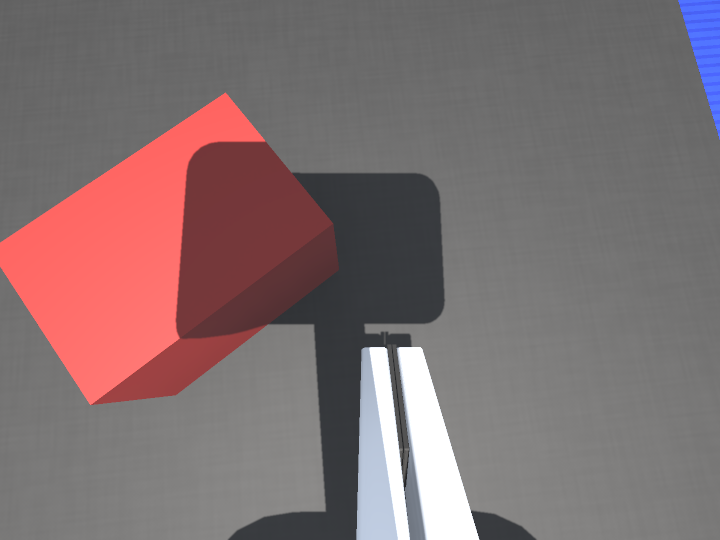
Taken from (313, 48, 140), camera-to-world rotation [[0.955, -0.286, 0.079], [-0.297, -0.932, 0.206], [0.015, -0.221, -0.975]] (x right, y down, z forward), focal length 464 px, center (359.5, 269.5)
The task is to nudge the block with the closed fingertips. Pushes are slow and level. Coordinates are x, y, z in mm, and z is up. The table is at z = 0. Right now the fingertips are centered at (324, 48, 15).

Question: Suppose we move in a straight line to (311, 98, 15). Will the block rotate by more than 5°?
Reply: Yes

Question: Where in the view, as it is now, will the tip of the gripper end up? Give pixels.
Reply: (295, 203)

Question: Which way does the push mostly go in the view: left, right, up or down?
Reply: up

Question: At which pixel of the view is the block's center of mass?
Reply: (197, 261)
